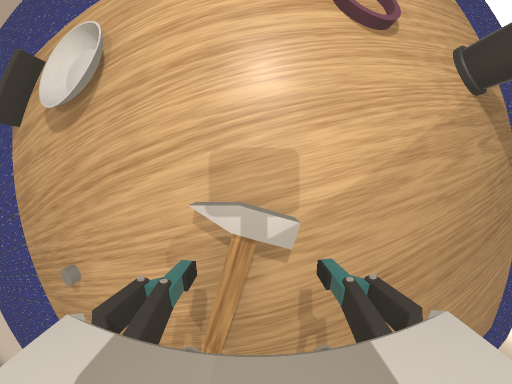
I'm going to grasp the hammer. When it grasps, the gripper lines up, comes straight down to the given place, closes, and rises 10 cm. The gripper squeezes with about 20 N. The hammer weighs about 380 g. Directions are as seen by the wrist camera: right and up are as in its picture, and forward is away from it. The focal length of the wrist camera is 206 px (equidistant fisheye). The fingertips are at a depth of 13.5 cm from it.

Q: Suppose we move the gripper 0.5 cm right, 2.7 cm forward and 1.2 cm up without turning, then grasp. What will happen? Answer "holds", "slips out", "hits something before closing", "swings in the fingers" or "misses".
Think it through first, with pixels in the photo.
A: Open fingertips: [210, 243] and [313, 242]
Their height above the table: 2.8 cm
Way in: clear.
Between the pads: nothing. They close 0.4 cm short of it.
Answer: misses
